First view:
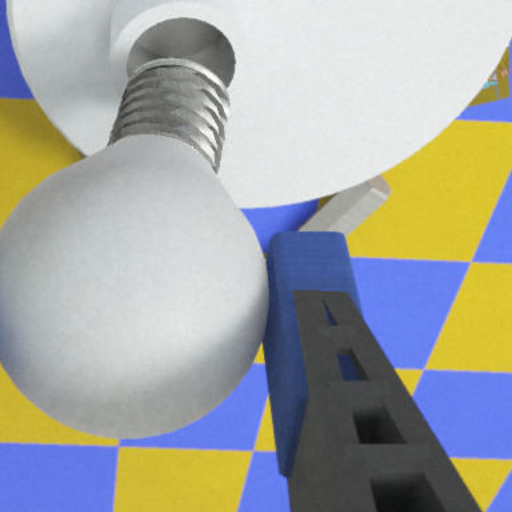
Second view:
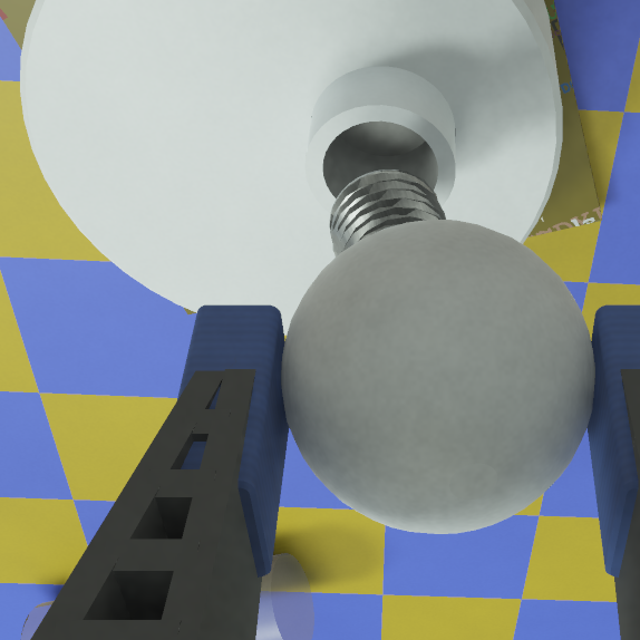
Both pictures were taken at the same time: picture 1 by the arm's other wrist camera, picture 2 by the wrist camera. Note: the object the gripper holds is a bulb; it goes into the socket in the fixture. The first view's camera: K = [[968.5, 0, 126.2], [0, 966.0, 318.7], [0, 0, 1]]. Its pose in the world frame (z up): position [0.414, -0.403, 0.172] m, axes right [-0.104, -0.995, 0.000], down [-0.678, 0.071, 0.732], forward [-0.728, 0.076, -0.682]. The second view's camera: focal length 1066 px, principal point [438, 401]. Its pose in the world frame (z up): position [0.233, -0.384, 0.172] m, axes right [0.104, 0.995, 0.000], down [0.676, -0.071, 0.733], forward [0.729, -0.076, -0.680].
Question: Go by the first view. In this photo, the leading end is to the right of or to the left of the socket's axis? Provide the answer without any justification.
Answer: left
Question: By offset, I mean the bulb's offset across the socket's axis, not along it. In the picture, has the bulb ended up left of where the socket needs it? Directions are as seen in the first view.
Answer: Yes
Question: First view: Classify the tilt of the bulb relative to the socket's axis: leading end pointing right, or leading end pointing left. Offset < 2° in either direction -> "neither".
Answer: right
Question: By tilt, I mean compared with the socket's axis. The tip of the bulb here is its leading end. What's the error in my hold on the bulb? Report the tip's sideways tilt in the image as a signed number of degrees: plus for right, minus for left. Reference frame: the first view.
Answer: 12.5°
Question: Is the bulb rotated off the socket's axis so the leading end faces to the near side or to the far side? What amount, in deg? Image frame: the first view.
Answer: near side, 6.7°
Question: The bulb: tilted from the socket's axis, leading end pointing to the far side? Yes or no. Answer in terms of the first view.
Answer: no
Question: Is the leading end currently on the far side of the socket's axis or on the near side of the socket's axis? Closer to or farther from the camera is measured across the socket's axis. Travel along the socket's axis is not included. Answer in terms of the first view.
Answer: near side
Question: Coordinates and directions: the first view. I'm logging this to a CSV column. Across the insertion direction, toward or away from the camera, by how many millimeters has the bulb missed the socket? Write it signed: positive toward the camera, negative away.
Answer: 1
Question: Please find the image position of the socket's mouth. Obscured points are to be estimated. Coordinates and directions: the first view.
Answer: [181, 66]
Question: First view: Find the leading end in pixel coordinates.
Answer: [178, 98]
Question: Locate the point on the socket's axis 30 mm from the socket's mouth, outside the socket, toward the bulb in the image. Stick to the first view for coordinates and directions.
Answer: [189, 184]
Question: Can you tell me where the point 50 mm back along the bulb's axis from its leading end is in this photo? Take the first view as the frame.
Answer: [108, 367]
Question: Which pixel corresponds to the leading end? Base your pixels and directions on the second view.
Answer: [384, 218]
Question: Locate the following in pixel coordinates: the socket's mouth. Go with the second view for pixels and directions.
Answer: [380, 171]
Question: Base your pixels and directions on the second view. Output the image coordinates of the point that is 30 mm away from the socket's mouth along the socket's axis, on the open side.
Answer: [372, 303]
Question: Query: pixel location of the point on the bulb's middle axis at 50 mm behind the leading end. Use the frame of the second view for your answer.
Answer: [458, 438]
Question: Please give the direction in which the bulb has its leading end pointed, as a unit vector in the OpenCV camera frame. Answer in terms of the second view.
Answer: [-0.20, -0.62, 0.76]
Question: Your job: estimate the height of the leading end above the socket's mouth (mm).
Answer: 10 mm
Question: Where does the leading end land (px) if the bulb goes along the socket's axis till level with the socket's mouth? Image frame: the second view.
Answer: [386, 176]
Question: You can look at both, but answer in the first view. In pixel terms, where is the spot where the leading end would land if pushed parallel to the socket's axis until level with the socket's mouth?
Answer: [175, 61]
